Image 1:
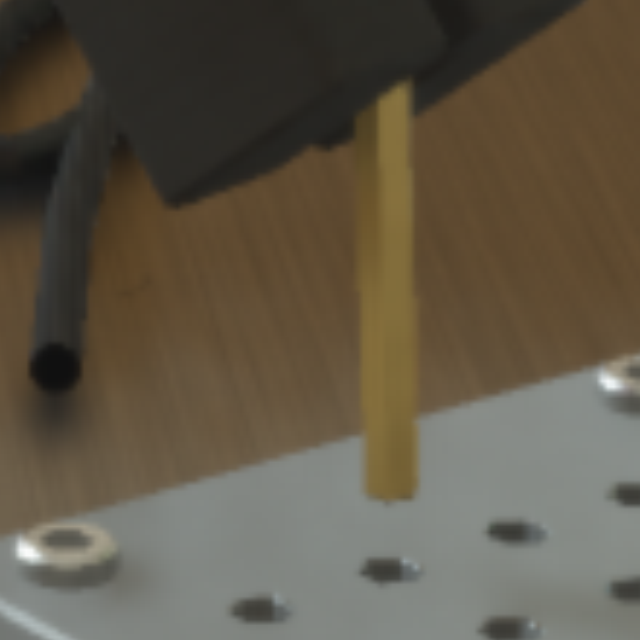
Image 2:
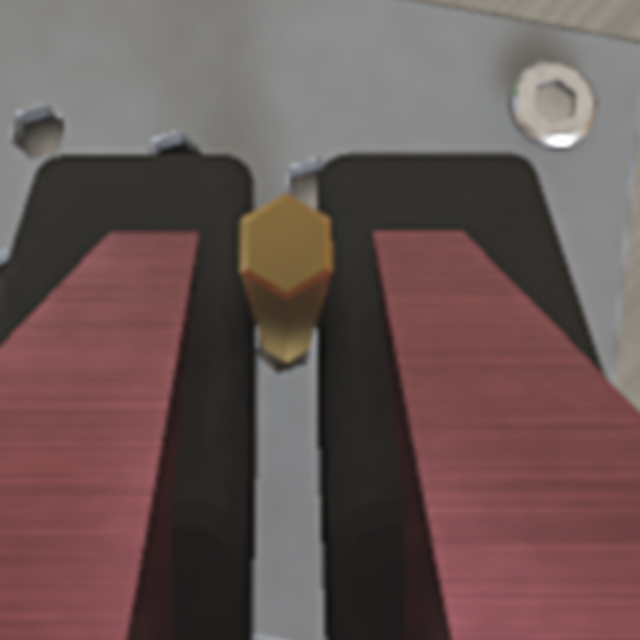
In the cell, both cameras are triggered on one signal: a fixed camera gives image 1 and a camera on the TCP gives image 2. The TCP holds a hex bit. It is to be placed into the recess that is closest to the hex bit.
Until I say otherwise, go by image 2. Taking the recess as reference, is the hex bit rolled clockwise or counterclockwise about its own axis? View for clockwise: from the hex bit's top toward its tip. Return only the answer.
counterclockwise

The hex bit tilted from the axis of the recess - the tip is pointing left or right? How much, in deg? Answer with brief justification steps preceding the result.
Tip at (286, 333)
30 mm back along its center line: (286, 289)
If it were straight, that would be at (285, 234)
The difference has a component of 0.2 px right
At about 26.19 px/mm, that's 0.2 / 26.19 = 0.0 mm
Its top leans asin(0.0 / 30) = 0° that way
Answer: 0 degrees

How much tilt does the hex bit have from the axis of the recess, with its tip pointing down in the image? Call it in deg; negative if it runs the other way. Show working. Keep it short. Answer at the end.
Tip at (286, 333)
30 mm back along its center line: (286, 289)
If it were straight, that would be at (285, 234)
The difference has a component of 54.7 px down in the image
At about 26.97 px/mm, that's 54.7 / 26.97 = 2.0 mm
Its top leans asin(2.0 / 30) = 4° that way, so its tip points up in the image
Answer: -4

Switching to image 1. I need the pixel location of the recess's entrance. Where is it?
(391, 570)

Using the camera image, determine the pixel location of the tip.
(391, 493)

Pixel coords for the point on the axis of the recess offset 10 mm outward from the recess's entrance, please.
(397, 386)

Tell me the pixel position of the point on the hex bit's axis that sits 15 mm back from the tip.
(384, 210)

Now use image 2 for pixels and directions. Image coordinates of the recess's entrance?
(283, 342)

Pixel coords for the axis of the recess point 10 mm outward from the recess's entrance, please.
(283, 318)

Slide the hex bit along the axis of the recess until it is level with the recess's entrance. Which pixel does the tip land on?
(286, 342)

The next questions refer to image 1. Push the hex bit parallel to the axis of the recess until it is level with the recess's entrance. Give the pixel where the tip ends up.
(389, 571)
